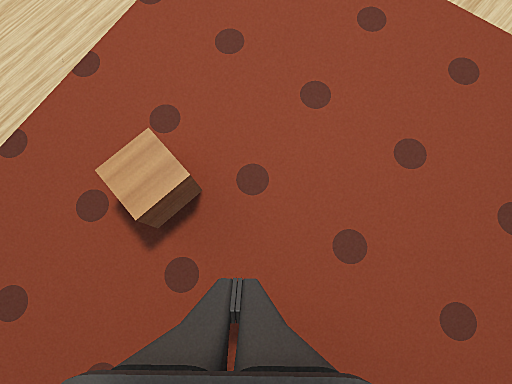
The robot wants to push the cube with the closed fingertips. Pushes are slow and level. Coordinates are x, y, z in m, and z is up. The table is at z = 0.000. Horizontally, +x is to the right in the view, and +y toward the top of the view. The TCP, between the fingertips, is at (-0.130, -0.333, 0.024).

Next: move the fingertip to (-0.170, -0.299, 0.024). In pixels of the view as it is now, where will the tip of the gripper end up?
(146, 203)

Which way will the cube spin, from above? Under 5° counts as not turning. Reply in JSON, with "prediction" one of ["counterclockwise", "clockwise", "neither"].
{"prediction": "clockwise"}
